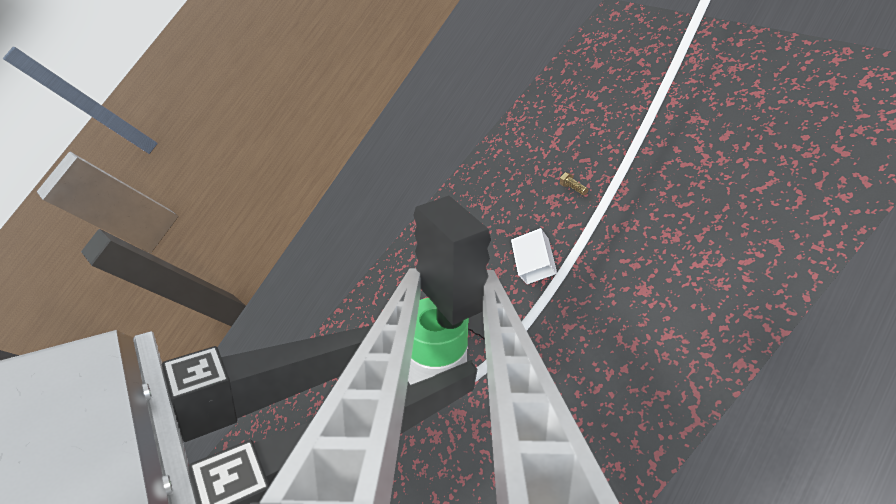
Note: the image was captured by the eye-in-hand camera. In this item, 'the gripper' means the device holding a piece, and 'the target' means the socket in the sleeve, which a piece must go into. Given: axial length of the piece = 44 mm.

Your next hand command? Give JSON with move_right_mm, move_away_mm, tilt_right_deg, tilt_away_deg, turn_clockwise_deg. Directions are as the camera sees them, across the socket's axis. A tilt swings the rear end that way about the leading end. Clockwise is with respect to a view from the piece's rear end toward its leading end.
{"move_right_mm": -5.2, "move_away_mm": 0.5, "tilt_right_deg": 0, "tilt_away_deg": 0, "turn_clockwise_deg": 0}
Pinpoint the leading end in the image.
[450, 319]
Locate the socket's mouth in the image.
[435, 318]
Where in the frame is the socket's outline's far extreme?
[435, 307]
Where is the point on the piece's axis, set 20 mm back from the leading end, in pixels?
[450, 277]
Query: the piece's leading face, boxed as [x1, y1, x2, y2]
[437, 310, 463, 329]
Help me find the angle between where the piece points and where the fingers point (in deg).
73
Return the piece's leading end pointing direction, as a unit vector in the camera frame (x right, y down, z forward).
[-0.01, 0.78, 0.62]
